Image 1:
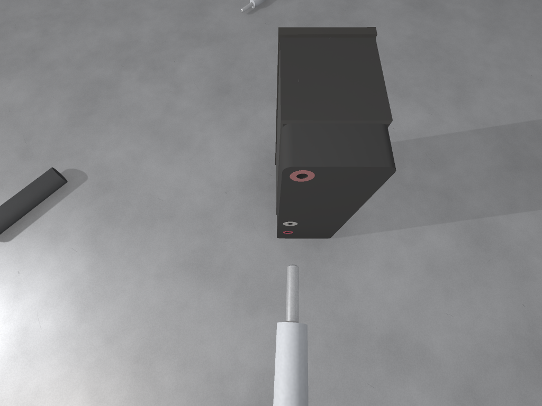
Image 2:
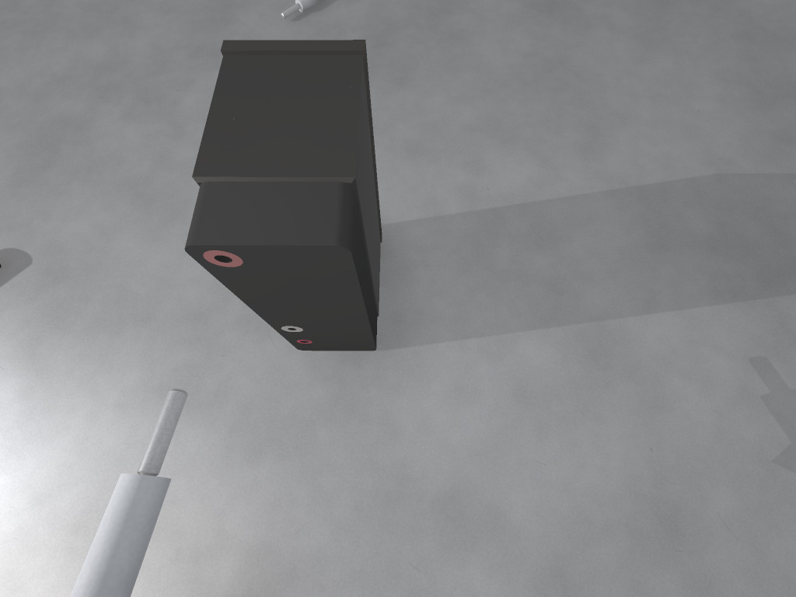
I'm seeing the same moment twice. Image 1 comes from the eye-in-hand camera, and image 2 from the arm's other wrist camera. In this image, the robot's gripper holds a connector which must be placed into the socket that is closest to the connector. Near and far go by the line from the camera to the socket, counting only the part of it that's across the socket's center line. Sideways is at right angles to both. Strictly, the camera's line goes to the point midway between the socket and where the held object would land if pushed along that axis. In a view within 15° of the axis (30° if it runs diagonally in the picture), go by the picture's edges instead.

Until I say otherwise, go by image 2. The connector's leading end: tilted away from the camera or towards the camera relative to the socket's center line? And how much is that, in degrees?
8 degrees away

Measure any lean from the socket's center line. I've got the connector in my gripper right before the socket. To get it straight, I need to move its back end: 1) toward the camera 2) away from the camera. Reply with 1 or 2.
2

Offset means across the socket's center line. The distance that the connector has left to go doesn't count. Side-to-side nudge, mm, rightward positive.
3.6 mm

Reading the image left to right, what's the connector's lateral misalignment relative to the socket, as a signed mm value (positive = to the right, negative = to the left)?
-3.6 mm

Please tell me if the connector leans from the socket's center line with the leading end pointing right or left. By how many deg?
8 degrees right

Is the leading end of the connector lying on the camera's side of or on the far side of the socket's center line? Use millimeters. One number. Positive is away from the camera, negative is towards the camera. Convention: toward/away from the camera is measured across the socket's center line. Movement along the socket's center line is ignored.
+2.5

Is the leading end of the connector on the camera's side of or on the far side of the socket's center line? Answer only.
Far side

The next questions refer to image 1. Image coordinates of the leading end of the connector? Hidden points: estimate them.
(293, 265)

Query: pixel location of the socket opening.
(302, 176)

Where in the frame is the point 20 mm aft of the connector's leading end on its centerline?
(292, 331)

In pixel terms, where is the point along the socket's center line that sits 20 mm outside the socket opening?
(304, 225)

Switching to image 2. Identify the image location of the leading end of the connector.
(179, 390)

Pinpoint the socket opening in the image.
(223, 259)

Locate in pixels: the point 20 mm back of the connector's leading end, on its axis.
(142, 487)

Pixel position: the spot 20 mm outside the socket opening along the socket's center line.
(208, 332)

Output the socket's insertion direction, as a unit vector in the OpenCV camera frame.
[0.01, -0.93, 0.36]

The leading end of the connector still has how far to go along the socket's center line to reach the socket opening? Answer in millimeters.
34.0 mm

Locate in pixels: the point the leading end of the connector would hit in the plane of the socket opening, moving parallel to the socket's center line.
(207, 259)

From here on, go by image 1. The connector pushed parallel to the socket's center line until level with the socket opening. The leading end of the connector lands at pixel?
(290, 176)

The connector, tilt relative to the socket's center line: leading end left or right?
Right
